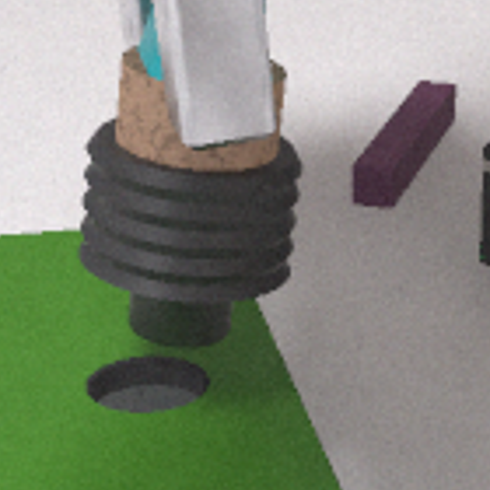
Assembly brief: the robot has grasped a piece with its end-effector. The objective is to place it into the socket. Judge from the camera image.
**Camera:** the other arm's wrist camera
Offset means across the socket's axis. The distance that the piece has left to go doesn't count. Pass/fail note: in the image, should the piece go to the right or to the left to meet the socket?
To the left
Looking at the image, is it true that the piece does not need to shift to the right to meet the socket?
Yes
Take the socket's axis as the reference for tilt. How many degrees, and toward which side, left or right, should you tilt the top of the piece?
7.2 degrees, left
